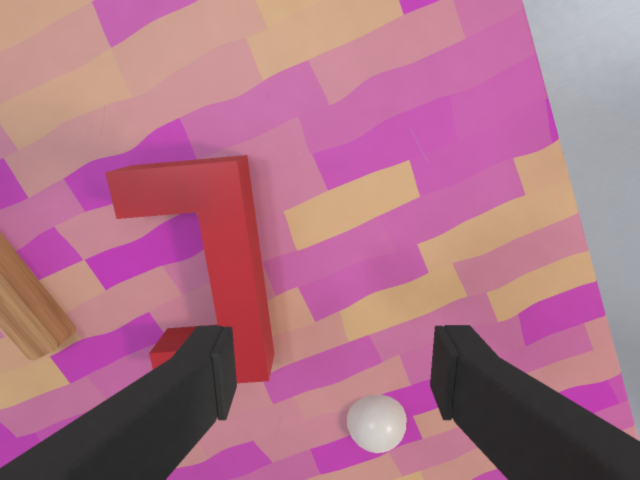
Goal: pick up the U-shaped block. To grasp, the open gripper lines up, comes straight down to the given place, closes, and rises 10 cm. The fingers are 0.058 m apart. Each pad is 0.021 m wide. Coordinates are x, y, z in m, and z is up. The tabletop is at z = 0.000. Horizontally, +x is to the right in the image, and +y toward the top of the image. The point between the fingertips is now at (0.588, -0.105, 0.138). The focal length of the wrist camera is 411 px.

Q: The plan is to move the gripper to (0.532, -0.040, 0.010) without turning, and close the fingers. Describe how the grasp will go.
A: The fingers miss it, and close on air.

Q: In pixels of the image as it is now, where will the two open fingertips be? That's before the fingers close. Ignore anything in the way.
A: (175, 119) and (281, 118)
